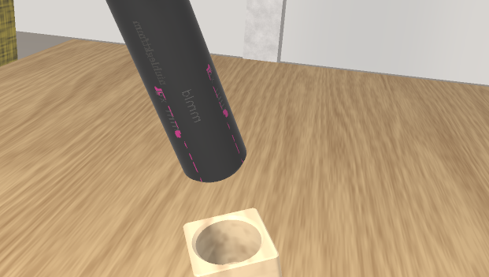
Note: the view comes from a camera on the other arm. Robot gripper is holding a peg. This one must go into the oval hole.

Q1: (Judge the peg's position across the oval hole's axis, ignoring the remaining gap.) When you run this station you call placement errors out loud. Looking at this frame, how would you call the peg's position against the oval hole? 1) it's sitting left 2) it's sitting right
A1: 2

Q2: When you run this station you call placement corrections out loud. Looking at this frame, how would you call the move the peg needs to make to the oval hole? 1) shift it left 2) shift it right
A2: 1

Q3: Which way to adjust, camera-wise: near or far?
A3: Near.

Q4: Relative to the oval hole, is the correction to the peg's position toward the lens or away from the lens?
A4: Toward the lens

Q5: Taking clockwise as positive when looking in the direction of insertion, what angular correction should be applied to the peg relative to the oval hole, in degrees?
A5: 4°

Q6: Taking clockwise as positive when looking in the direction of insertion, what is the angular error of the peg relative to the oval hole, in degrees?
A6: -4°

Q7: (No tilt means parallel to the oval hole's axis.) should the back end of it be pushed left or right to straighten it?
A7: right

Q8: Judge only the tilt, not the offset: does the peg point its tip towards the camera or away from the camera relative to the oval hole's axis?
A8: Away

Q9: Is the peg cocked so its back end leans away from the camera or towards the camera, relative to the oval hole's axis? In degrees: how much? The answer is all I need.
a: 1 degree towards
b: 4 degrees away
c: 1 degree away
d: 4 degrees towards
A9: d

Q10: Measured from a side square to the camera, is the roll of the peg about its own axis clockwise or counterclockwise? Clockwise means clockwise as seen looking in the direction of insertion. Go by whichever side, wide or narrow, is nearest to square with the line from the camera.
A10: Counterclockwise

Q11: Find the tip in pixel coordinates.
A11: (215, 161)

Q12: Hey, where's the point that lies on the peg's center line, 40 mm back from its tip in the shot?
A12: (160, 29)

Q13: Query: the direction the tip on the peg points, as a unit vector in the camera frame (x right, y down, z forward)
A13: [0.30, 0.81, 0.50]

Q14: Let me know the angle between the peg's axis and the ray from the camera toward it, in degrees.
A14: 64 degrees

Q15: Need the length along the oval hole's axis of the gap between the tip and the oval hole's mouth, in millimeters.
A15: 24.1 mm

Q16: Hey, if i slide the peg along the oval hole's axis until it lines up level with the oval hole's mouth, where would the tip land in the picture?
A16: (229, 234)

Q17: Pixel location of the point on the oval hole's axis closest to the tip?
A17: (214, 165)

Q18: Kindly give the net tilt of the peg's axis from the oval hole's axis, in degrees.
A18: 12 degrees
